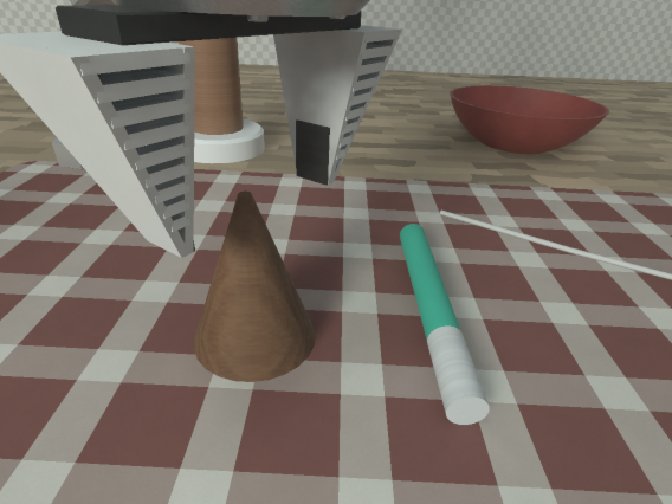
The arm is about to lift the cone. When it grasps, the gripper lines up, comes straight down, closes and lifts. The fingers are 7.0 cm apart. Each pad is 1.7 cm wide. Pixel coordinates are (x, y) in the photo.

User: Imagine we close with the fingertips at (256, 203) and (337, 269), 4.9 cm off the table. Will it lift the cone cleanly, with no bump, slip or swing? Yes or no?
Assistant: No
